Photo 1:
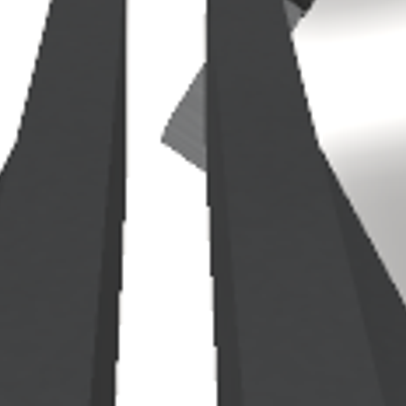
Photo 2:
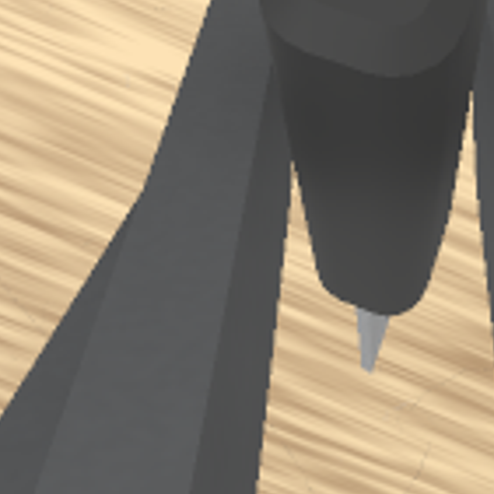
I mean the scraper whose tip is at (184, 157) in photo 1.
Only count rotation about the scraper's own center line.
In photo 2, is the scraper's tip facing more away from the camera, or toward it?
away

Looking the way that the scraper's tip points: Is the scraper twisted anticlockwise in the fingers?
no
